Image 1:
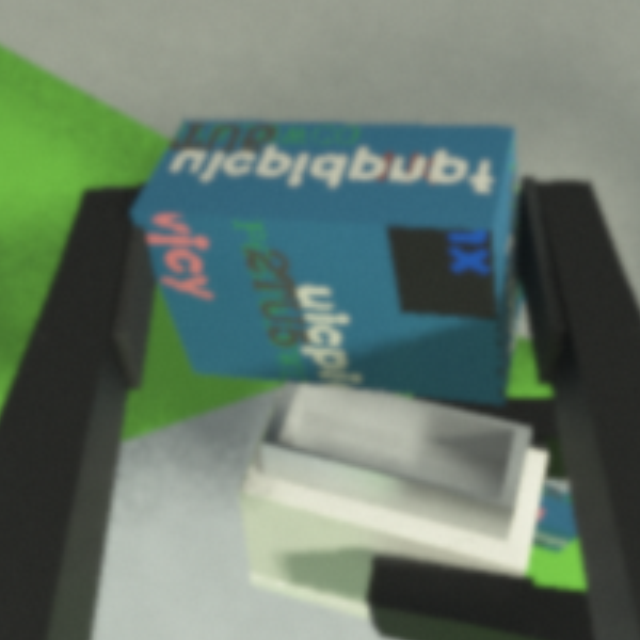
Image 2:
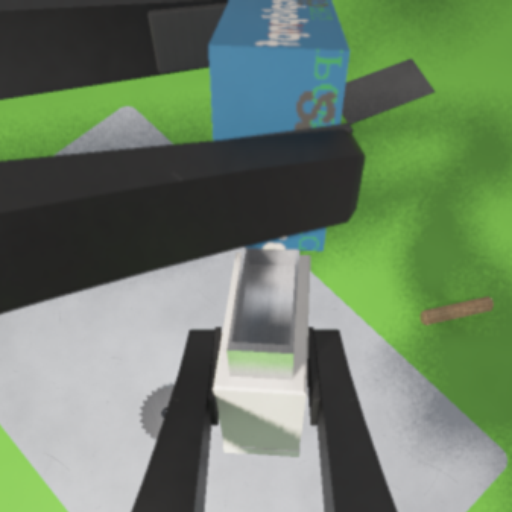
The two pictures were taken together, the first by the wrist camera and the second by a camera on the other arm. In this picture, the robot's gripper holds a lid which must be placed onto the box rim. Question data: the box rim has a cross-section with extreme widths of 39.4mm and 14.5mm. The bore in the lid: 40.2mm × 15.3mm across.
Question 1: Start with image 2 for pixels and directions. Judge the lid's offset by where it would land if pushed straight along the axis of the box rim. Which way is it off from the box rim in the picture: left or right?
Right
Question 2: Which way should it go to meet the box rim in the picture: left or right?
Left
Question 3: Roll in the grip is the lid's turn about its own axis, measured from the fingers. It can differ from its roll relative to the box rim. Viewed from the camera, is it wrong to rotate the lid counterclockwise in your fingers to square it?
No
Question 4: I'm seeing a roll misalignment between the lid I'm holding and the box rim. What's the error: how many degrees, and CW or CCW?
3° CCW
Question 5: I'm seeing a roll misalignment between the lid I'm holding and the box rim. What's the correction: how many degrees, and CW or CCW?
3° CW
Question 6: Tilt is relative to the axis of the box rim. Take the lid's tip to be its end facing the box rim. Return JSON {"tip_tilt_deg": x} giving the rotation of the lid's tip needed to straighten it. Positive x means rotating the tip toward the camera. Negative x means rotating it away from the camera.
{"tip_tilt_deg": -9}
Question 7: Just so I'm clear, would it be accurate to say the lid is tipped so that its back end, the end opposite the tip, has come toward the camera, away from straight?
No
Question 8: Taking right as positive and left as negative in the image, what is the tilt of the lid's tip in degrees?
-2°
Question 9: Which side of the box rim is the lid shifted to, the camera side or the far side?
The far side, 6.5 mm.
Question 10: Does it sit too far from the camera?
Yes.
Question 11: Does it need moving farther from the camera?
No.
